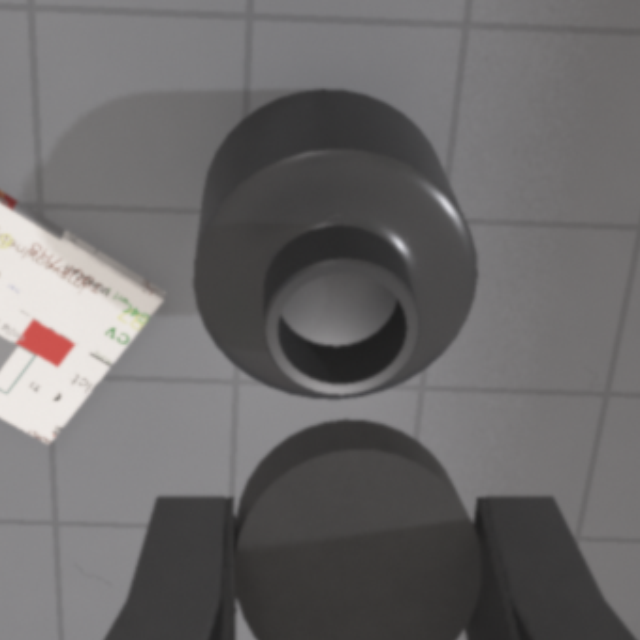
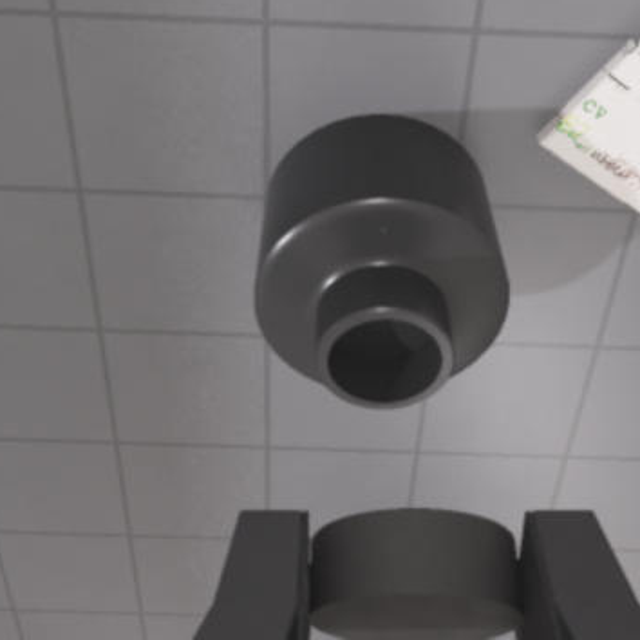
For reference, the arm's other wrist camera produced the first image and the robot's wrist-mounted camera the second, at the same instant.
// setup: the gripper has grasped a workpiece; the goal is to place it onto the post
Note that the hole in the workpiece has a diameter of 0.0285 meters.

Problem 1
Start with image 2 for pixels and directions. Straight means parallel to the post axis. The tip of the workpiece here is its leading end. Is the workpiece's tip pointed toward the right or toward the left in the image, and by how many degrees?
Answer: Toward the right, 2°
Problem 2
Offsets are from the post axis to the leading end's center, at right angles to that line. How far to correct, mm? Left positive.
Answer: 2.7 mm
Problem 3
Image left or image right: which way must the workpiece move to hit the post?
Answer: Image left
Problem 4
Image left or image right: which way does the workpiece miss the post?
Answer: Image right
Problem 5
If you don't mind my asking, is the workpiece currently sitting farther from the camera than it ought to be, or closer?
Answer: closer
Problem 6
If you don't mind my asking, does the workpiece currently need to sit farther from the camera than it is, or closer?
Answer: farther
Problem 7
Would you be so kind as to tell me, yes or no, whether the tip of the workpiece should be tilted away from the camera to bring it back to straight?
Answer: Yes
